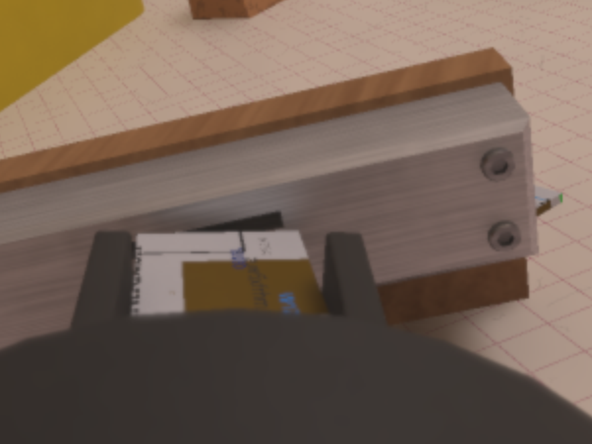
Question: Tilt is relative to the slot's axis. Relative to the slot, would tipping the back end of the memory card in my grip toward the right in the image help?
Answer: No
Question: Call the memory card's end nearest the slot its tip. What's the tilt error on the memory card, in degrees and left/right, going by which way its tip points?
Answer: 3° left
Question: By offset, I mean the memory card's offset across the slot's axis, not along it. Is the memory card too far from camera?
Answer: No
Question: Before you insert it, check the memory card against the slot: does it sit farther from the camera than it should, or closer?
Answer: Closer
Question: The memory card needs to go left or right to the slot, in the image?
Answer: Left
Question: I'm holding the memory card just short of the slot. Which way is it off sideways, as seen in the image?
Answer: Right.
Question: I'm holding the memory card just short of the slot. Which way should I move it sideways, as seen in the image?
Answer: Left.
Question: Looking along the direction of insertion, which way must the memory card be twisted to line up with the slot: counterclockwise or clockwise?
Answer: counterclockwise
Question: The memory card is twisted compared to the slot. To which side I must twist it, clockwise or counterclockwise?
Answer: Counterclockwise
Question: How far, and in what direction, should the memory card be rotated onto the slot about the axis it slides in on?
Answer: 14 degrees counterclockwise
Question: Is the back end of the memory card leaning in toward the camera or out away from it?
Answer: toward
